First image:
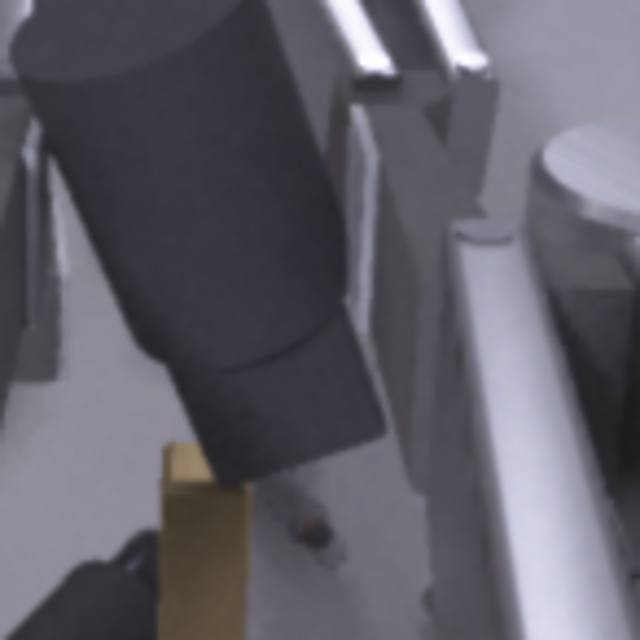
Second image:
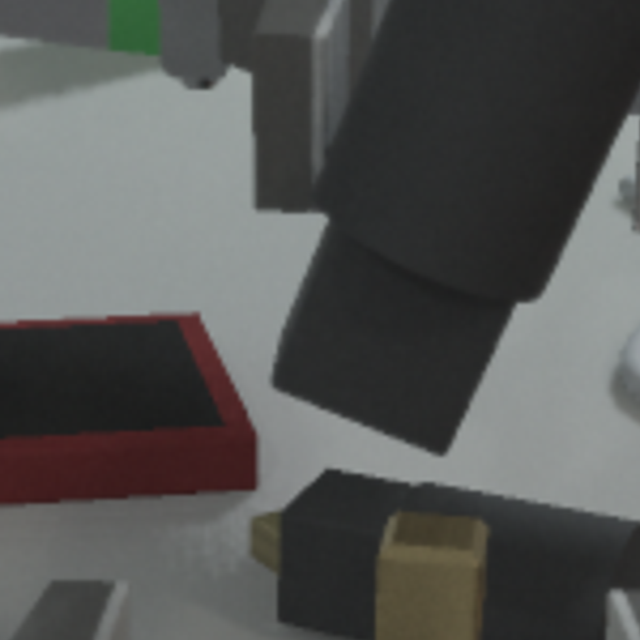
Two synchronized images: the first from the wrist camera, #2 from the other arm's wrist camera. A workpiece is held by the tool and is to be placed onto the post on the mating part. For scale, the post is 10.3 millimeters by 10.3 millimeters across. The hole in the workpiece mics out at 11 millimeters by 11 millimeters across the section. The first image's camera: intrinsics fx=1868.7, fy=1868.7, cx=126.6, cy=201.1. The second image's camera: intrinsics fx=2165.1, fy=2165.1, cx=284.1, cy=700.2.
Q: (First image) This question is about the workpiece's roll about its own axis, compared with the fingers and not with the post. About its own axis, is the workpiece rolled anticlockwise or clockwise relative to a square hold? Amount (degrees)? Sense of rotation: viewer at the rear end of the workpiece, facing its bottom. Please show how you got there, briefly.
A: Across its bottom, its midline runs from [208, 442] to [375, 386]
Square in the fingers, that would run from [208, 437] to [376, 391]
So it's rolled about 6° anticlockwise
Answer: 6° anticlockwise
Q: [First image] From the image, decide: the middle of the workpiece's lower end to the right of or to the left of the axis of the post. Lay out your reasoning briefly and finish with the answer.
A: Bottom at [291, 414], post at [206, 461]
Gap along the axis ≈ 11.0 mm
Pushed straight on, it lands at [287, 501]
Its miss has a component of 82.4 px to the right
Scale that way ≈ 8.93 px/mm
Offset = 82.4 / 8.93 = 9.2 mm
Answer: right
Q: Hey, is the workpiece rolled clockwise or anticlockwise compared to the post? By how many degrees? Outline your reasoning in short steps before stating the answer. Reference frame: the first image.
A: Across its bottom, its midline runs from [208, 442] to [375, 386]
Matched to the post, that would run from [208, 438] to [376, 390]
So it's rolled about 5° anticlockwise
Answer: 5° anticlockwise
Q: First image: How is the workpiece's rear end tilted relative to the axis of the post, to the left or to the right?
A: left
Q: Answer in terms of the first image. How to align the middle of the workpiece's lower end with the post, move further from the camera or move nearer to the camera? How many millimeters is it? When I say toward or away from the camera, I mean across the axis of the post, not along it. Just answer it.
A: 7.3 mm further
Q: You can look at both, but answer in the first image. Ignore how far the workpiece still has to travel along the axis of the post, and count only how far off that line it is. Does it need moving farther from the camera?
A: Yes.
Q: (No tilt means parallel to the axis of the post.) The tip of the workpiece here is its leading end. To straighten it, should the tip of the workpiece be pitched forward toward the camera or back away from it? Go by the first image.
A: The tip should be pitched forward toward the camera.
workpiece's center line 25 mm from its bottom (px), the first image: [216, 225]
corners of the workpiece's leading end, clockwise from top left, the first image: [200, 394], [360, 339], [391, 437], [217, 495]
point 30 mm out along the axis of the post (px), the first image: [212, 223]
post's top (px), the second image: [434, 530]
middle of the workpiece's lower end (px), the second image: [360, 394]
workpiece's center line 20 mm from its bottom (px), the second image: [439, 214]
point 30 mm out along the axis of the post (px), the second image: [451, 240]
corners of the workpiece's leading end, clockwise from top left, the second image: [280, 332], [445, 400], [446, 460], [268, 388]
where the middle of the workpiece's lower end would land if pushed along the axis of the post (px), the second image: [356, 493]
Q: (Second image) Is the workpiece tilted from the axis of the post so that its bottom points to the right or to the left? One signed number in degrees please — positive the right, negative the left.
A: -21
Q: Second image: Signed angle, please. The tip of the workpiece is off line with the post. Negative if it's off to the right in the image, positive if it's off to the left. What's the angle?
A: 21°
